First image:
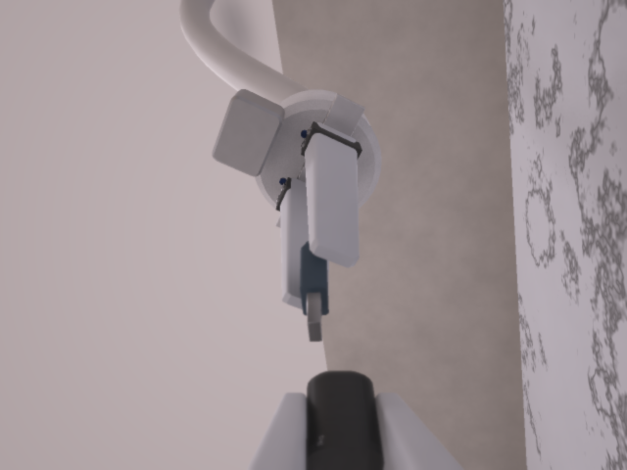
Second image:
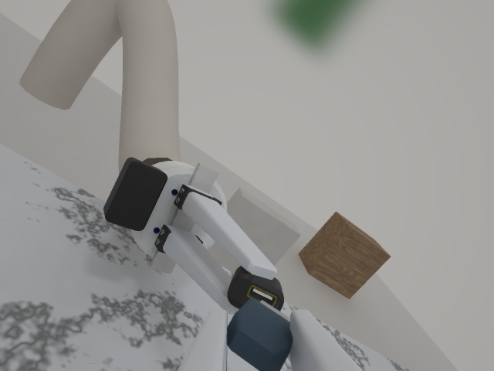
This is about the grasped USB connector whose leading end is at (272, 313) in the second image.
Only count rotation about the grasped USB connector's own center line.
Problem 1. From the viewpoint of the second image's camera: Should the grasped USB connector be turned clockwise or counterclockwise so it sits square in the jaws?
counterclockwise
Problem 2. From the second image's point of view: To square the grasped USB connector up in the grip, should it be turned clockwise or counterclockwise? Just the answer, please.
counterclockwise
